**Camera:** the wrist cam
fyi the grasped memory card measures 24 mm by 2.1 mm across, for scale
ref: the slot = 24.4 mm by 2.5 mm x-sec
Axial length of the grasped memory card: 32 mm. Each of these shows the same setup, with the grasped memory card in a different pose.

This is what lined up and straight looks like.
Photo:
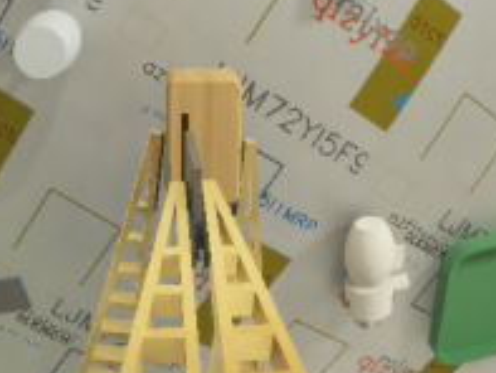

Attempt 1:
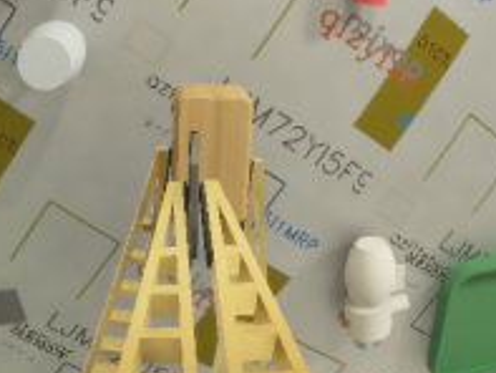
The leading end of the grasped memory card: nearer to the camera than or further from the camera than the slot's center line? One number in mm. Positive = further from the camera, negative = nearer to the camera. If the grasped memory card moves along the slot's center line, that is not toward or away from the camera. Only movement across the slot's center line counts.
-2.8
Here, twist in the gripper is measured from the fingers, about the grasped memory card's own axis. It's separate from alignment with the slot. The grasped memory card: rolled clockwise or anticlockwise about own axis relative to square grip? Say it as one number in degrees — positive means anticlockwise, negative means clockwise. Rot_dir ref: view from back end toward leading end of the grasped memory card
0
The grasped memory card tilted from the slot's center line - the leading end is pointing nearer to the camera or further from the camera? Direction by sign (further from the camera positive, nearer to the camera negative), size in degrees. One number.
+3
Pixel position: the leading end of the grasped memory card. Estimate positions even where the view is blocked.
(196, 174)
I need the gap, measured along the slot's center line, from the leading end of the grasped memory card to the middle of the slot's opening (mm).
13.3 mm

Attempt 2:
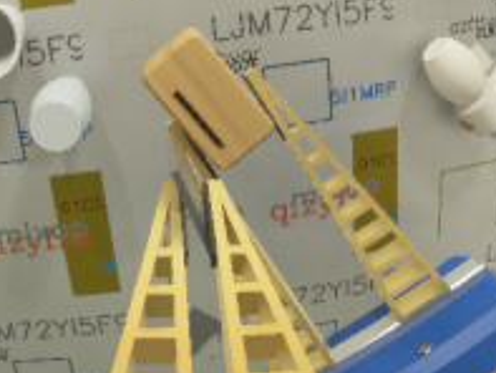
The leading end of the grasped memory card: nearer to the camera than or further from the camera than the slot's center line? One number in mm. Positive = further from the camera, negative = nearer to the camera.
+7.6
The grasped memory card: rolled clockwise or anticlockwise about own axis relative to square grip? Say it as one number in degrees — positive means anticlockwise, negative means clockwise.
+24
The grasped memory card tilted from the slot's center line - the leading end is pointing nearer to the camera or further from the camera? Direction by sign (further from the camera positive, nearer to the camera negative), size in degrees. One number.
+1
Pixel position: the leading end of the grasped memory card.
(185, 172)
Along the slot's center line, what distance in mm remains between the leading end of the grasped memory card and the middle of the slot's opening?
Hard to tell when looking along the axis: about 13 to 33 mm. A side view would settle it.

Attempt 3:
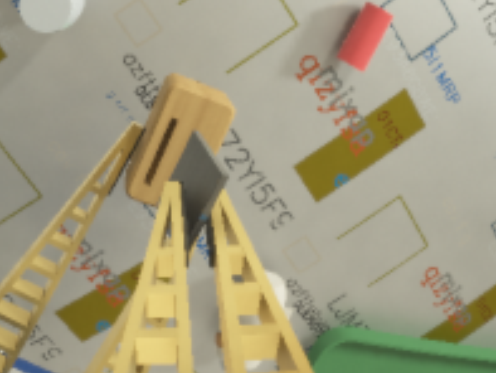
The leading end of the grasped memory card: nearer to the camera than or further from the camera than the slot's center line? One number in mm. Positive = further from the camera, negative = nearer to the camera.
-3.0
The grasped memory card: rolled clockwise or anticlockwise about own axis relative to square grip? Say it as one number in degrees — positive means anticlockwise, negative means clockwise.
-25
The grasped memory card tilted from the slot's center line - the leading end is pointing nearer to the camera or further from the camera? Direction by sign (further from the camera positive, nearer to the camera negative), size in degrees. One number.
-4
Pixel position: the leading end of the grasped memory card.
(178, 168)
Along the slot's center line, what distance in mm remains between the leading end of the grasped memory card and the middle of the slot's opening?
Hard to tell from this far: about 15 to 36 mm. A closer look would help.
